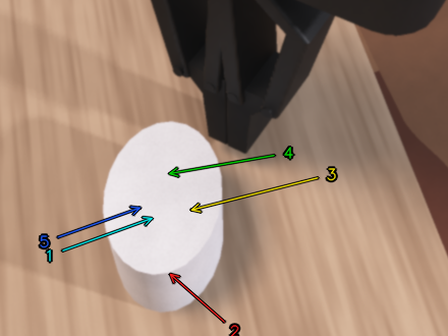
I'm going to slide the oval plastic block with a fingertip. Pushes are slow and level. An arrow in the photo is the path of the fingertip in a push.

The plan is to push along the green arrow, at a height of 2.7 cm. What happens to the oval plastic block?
It slides, and turns counterclockwise by about 35° (seen from above).
